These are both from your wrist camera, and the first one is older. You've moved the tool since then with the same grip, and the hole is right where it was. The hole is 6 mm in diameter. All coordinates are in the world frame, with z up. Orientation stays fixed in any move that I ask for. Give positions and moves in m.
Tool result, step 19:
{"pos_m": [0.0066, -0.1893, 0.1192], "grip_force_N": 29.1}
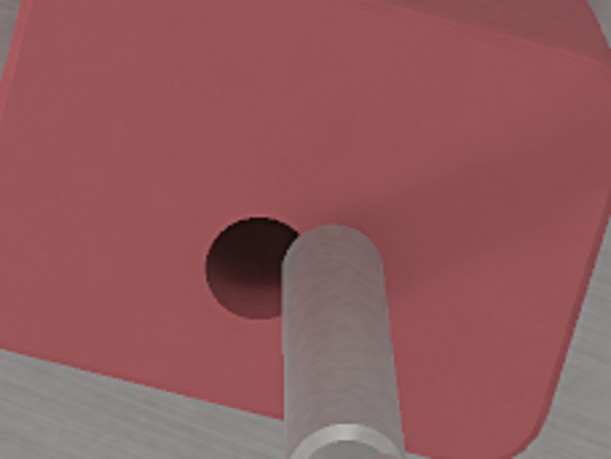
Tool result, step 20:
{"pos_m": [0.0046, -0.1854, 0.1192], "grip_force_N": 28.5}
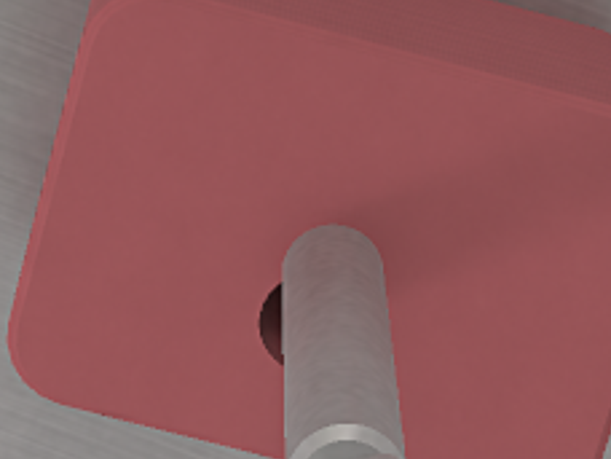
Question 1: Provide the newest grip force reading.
28.5 N
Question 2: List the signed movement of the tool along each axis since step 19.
[-0.0020, 0.0039, 0.0000]
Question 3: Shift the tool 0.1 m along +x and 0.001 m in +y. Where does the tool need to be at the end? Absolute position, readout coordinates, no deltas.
[0.1046, -0.1844, 0.1192]
